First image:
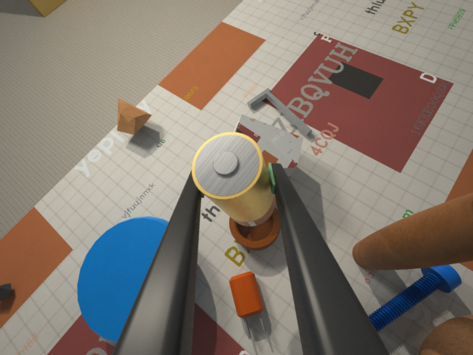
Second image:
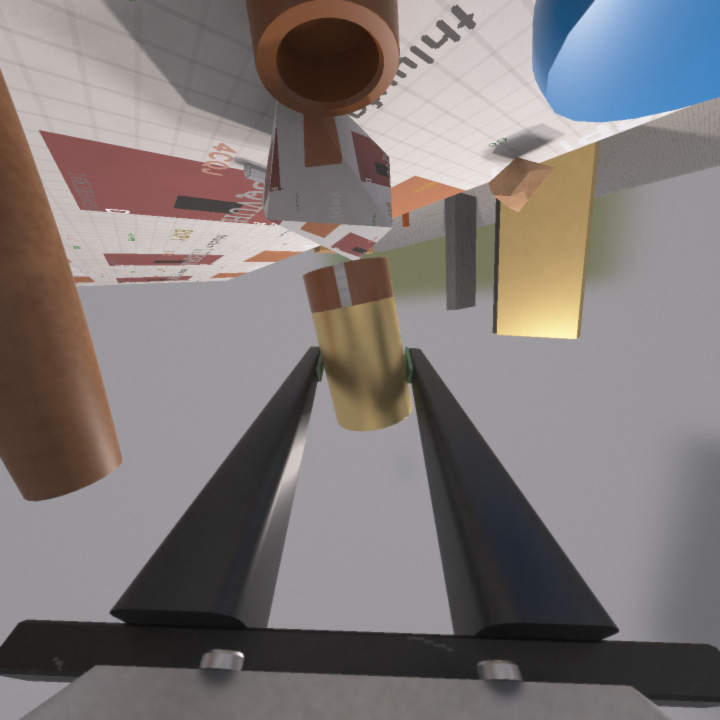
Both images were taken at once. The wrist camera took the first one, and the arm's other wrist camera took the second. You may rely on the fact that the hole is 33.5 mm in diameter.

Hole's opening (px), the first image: (254, 221)
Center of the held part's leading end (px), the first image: (250, 201)
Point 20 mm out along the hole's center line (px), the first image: (253, 216)
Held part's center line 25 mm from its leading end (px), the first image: (242, 189)
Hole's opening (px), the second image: (329, 72)
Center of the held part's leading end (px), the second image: (345, 267)
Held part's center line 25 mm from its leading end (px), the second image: (357, 331)
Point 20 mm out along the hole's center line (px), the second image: (335, 142)
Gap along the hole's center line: 61.4 mm
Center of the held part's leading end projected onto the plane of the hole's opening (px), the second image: (325, 72)
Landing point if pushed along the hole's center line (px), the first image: (255, 221)

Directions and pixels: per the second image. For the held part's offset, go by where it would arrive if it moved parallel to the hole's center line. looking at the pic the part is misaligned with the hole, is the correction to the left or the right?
to the right

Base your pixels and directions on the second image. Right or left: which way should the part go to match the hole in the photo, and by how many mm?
Right, 1.1 mm

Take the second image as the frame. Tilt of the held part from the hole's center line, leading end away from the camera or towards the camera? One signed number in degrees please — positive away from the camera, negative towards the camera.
1

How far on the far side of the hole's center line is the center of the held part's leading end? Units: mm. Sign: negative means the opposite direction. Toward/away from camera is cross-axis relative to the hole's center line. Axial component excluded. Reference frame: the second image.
-0.2

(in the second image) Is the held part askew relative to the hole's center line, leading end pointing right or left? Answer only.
Left

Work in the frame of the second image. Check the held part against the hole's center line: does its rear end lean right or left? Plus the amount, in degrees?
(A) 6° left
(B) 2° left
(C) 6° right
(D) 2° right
C

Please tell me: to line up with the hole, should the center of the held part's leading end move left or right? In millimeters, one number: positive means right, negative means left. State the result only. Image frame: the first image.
-1.1
